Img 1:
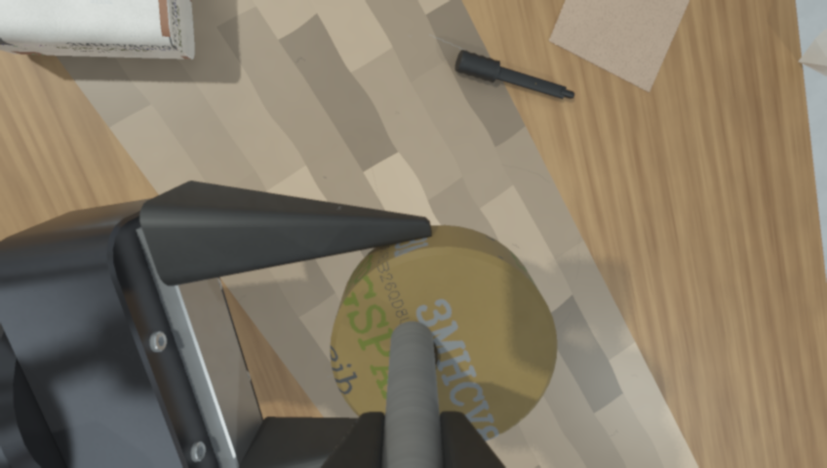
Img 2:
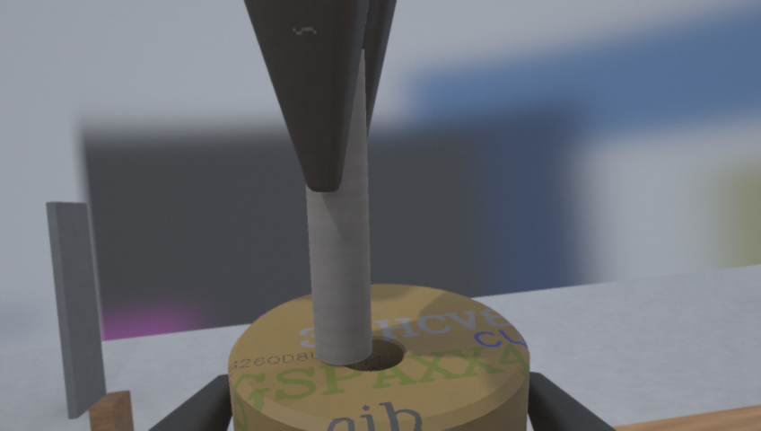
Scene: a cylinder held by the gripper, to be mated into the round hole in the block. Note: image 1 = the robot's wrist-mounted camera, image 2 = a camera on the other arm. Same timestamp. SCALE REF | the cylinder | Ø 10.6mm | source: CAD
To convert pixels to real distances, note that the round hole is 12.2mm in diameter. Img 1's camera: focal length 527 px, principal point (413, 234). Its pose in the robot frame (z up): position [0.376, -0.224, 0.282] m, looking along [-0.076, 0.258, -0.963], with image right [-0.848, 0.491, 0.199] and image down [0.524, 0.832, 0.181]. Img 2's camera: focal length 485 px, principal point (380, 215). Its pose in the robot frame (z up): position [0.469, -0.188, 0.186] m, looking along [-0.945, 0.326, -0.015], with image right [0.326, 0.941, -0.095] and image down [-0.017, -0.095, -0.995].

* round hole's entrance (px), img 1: (414, 357)
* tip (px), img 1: (411, 340)
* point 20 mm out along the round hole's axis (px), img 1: (415, 404)
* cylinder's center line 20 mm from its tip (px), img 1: (412, 385)
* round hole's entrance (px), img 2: (371, 352)
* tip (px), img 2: (343, 350)
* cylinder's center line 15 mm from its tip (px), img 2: (340, 273)
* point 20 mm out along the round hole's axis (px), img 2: (368, 249)
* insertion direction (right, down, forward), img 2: [0.02, 0.97, 0.22]
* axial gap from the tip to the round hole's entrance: 0.5 mm
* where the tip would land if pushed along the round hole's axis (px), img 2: (344, 352)
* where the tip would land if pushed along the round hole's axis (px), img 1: (411, 339)

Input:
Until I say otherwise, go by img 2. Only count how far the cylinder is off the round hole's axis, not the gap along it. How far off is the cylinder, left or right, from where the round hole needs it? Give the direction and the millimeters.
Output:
5.0 mm left

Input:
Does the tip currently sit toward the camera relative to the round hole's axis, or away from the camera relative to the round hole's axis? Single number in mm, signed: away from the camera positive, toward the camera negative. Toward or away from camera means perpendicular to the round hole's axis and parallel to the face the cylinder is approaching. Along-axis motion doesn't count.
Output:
0.5

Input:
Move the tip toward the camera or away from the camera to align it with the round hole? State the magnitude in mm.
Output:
toward, 0.5 mm

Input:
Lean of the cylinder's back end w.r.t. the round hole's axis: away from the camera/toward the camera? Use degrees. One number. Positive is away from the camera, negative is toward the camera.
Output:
0
